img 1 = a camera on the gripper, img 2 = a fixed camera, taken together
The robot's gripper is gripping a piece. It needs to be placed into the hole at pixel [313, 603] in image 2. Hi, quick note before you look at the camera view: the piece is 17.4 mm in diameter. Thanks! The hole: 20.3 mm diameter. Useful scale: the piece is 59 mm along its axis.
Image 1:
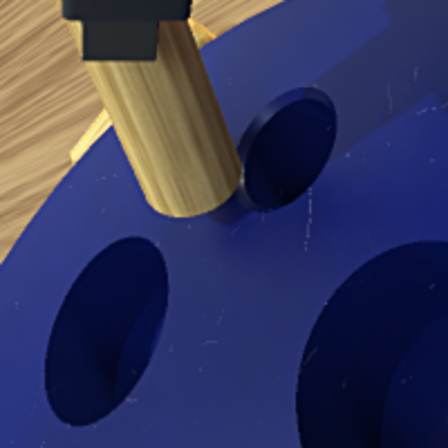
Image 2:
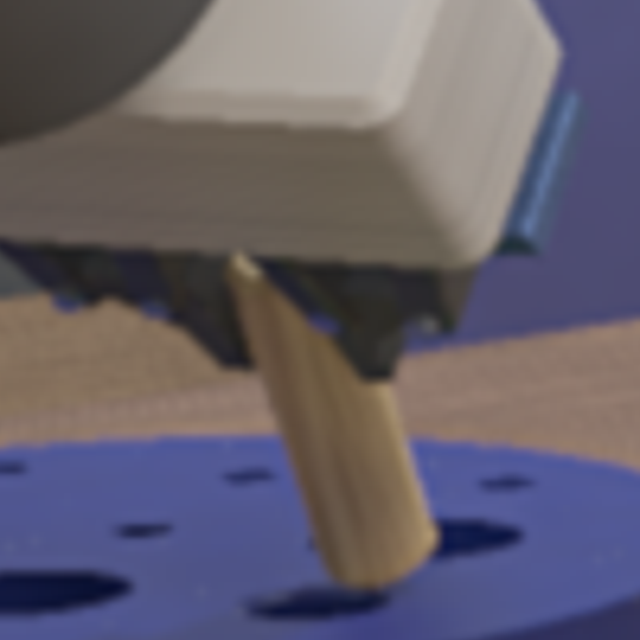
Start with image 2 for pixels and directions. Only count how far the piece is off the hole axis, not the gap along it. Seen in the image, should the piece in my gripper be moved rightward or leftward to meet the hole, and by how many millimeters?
Leftward, 10 mm
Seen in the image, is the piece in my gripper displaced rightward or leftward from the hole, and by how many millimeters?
Rightward, 10 mm
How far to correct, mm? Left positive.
10 mm
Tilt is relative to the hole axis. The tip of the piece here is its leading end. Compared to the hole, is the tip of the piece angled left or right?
Right.
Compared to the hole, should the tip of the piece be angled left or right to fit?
Left.
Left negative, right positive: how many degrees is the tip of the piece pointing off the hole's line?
13°
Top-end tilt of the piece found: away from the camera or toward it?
The top end is tilted 27° toward the camera.
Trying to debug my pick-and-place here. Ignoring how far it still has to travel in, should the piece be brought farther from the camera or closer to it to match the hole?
Closer
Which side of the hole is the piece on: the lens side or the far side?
the far side
